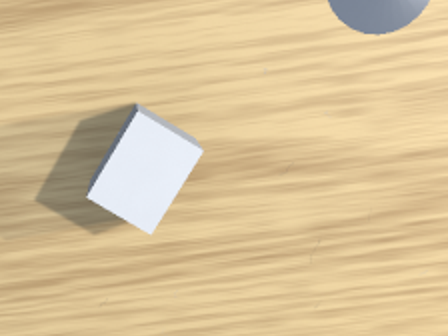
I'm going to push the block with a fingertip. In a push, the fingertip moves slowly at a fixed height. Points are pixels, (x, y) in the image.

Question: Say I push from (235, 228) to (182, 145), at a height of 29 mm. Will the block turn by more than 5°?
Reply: Yes
